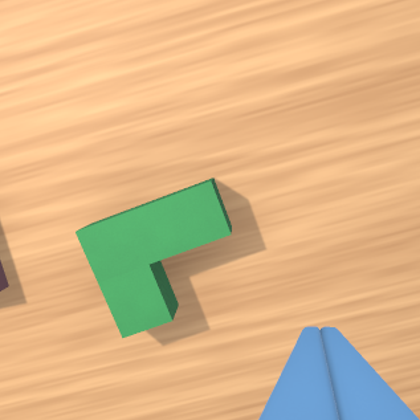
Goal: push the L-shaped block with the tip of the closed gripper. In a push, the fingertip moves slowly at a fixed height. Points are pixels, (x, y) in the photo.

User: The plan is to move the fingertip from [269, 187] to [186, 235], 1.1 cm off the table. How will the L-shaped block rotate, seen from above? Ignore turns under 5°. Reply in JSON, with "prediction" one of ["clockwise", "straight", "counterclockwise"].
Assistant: {"prediction": "straight"}
